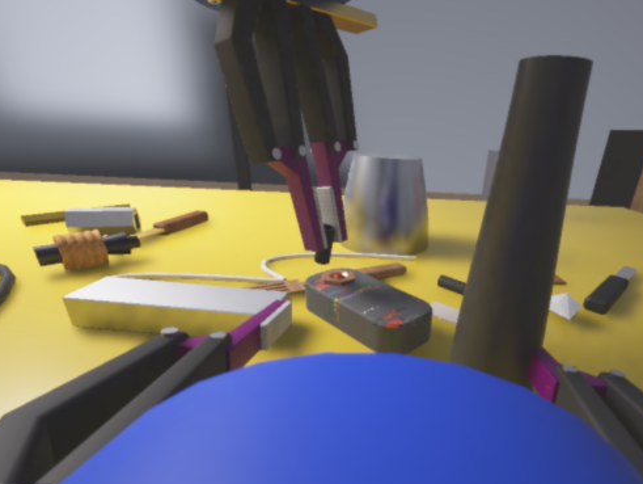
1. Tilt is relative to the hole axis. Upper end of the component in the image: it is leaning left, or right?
right
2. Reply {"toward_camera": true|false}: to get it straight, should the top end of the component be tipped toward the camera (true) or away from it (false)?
{"toward_camera": false}
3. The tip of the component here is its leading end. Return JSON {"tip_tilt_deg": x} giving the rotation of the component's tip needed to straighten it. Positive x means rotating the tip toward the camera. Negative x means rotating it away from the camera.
{"tip_tilt_deg": 10.4}
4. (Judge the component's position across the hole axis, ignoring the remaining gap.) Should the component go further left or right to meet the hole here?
right
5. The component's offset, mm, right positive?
-9 mm
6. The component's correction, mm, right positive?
9 mm
